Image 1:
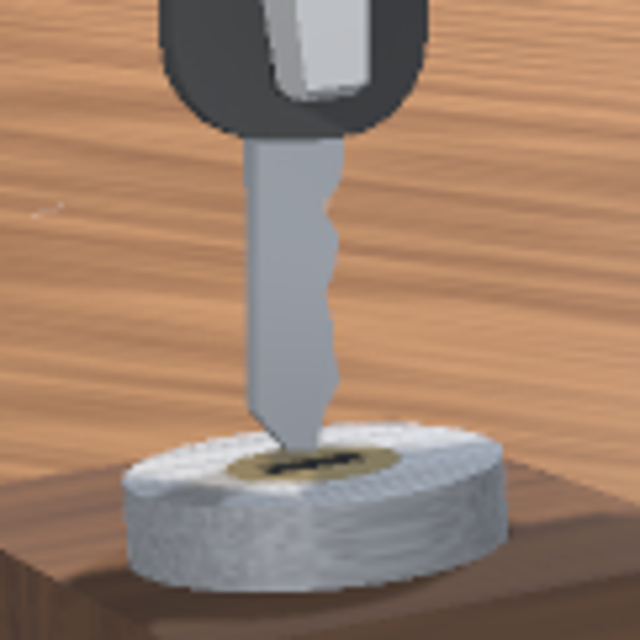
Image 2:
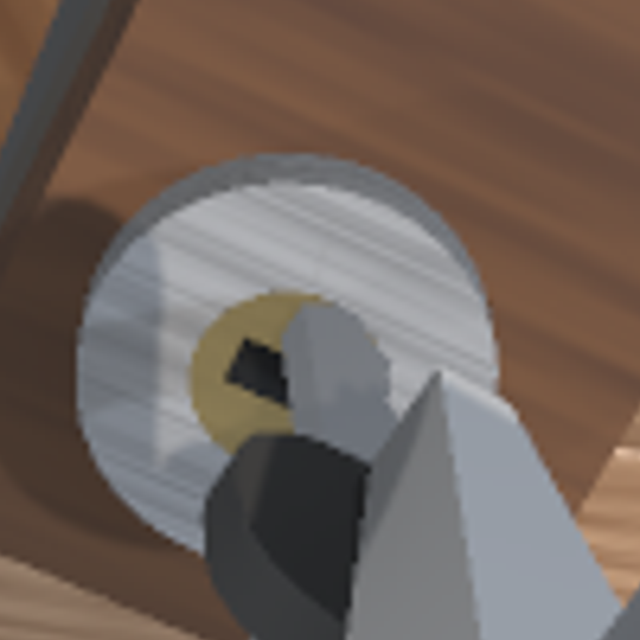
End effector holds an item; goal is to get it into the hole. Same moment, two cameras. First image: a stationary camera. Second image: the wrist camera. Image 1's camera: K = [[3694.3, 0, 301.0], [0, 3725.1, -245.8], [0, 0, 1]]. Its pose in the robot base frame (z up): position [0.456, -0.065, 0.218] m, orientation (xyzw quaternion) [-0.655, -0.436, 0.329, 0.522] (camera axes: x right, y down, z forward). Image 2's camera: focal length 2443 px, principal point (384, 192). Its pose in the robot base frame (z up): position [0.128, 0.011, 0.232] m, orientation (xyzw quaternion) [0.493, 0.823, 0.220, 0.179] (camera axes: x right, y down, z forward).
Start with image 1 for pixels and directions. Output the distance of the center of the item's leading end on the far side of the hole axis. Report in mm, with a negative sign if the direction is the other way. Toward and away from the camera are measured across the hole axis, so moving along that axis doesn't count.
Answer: 5.2
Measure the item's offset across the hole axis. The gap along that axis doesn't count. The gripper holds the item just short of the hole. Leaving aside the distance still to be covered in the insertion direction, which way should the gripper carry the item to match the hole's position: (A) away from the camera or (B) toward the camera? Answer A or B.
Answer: B
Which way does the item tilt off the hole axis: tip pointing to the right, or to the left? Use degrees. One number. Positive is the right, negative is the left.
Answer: -3.8
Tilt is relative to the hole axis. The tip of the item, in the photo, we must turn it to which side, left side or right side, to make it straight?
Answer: right
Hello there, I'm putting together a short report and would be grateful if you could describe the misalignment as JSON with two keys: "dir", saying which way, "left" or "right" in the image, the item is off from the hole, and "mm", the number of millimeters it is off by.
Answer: {"dir": "left", "mm": 1.0}
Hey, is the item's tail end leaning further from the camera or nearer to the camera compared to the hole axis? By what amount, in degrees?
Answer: further, 1.4°
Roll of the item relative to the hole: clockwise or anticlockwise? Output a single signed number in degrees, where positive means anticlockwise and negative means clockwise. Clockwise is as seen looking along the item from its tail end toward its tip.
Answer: -5.0
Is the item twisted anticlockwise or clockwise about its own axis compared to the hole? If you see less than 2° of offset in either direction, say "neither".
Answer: clockwise
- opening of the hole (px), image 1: (312, 463)
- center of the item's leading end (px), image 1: (297, 447)
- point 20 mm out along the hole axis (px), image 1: (292, 194)
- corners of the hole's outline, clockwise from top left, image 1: (254, 468), (351, 452), (370, 459), (272, 475)
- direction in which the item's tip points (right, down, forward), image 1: [0.01, 1.00, -0.01]
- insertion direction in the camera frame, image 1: [0.08, 1.00, 0.01]
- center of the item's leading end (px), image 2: (335, 326)
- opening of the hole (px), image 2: (287, 382)
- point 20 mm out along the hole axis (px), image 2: (286, 521)
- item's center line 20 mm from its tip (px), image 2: (362, 469)
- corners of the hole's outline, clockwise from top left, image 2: (245, 336), (351, 384), (328, 426), (222, 379)
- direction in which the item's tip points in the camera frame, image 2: [-0.10, -0.37, 0.92]
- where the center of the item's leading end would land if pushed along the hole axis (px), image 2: (335, 324)
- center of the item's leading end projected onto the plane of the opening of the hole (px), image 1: (298, 450)
